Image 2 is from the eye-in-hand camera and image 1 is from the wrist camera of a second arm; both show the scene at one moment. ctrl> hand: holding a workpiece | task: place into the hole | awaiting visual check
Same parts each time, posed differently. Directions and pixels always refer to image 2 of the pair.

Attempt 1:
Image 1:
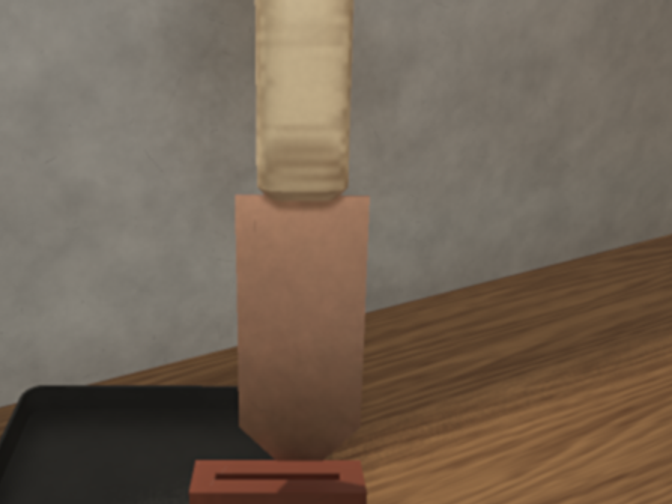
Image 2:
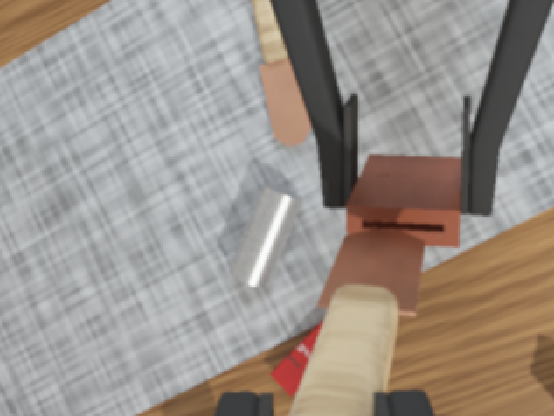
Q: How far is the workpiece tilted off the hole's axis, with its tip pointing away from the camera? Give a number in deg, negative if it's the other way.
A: 0

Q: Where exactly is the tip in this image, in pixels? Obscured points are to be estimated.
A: (387, 230)

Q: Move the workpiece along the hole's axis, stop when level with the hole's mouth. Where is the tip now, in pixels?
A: (388, 226)

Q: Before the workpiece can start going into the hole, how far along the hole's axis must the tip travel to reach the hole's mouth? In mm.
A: 3.6 mm

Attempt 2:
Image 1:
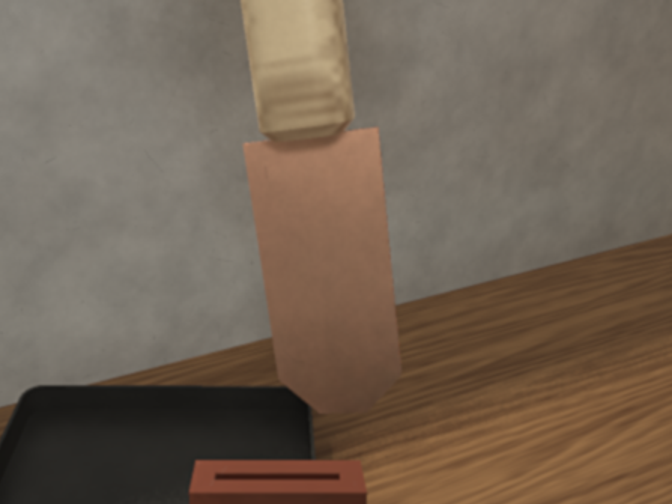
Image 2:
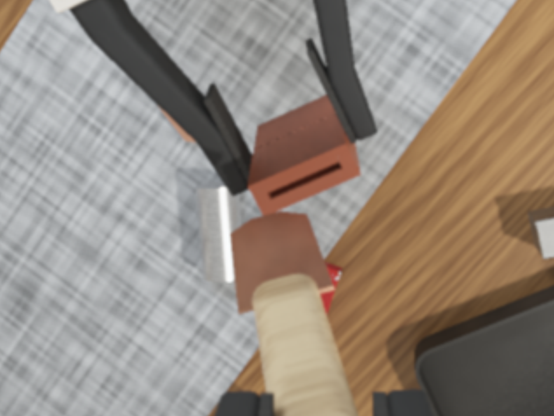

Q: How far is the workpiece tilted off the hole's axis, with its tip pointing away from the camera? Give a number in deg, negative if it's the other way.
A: +3

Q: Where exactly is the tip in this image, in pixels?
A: (266, 215)

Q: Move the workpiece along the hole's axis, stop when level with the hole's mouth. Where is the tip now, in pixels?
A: (268, 196)

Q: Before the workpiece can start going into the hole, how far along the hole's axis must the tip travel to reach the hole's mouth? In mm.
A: 15.0 mm
